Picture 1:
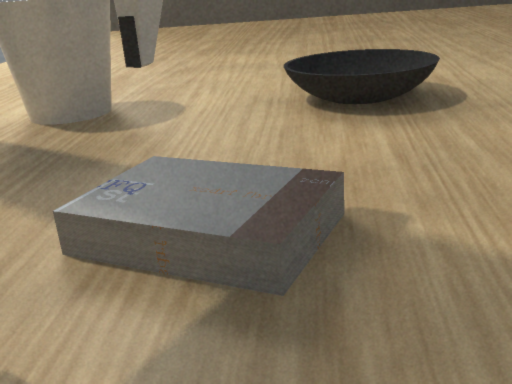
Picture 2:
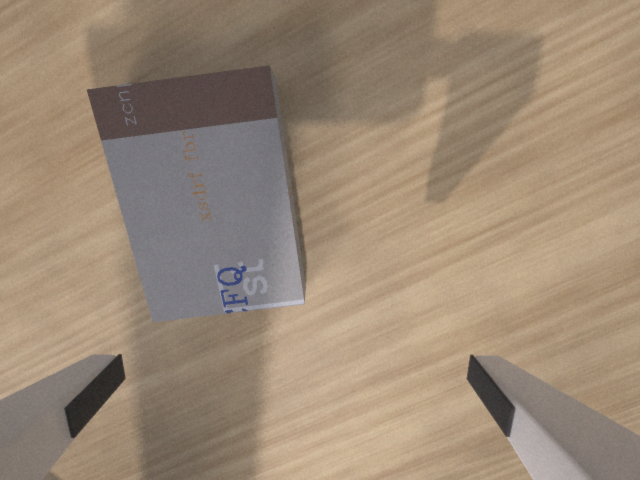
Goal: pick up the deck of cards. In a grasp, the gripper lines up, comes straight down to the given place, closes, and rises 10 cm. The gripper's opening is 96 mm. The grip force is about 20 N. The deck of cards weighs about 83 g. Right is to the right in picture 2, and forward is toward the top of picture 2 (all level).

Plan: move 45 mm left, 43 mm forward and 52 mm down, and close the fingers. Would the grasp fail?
No.

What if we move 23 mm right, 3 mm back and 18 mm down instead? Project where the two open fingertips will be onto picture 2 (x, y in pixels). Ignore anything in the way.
[224, 338] and [508, 339]

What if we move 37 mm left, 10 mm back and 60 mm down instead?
[123, 303] and [327, 304]

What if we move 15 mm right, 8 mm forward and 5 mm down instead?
[183, 328] and [513, 329]

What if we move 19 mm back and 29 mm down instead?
[176, 361] and [426, 361]

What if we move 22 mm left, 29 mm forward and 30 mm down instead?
[98, 239] and [376, 241]

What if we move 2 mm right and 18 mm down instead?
[160, 332] and [448, 333]

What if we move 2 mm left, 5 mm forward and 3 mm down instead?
[120, 343] and [456, 344]

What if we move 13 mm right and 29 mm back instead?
[182, 449] and [498, 448]
